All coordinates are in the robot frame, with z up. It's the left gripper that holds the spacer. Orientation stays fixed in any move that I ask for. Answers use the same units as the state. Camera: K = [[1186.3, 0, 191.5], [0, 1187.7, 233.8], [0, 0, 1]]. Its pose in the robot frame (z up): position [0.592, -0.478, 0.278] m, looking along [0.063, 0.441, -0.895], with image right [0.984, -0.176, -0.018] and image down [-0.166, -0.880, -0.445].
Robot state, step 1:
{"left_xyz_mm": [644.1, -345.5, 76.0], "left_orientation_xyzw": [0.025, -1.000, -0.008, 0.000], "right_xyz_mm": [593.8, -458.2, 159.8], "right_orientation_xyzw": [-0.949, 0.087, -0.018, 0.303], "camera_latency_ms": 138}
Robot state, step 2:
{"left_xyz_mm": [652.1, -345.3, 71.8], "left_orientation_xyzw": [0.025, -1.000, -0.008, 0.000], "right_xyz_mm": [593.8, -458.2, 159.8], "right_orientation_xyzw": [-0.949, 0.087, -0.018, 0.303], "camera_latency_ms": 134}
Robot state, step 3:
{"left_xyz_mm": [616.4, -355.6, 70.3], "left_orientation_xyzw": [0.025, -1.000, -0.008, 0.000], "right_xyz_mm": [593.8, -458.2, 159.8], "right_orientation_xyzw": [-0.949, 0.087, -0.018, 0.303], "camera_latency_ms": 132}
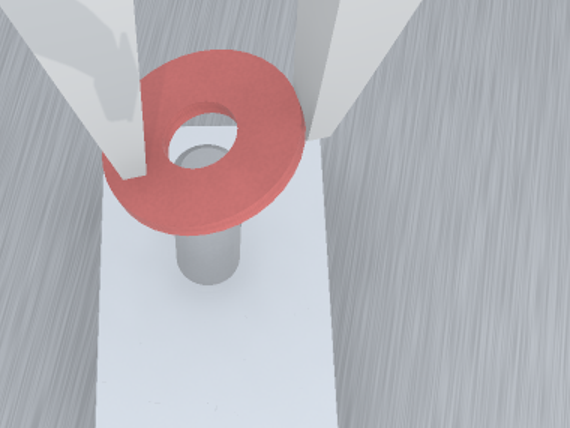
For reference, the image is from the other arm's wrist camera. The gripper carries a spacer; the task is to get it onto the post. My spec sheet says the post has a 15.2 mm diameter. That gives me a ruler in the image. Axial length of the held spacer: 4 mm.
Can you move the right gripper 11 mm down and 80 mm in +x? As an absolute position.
[673.8, -458.2, 148.8]
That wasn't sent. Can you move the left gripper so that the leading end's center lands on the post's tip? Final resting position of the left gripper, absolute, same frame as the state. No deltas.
[616.3, -357.4, 63.1]
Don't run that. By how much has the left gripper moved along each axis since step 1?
[-27.7, -10.1, -5.7]
